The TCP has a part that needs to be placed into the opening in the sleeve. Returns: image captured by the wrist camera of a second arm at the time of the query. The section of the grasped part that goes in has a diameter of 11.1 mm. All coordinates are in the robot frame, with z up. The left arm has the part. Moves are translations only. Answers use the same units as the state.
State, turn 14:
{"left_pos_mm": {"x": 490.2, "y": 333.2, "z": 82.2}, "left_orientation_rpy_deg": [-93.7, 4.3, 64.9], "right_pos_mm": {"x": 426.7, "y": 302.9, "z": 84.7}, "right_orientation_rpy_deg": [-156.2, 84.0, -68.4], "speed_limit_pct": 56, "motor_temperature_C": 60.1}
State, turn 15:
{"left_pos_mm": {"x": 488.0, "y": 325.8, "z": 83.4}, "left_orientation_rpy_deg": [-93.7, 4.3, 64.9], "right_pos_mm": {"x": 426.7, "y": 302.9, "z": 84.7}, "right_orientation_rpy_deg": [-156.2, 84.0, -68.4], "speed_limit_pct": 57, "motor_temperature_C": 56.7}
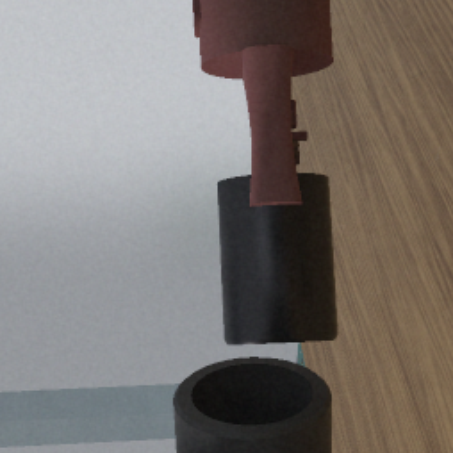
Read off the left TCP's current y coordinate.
325.8 mm
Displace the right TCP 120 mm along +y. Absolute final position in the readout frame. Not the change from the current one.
{"x": 426.7, "y": 422.9, "z": 84.7}
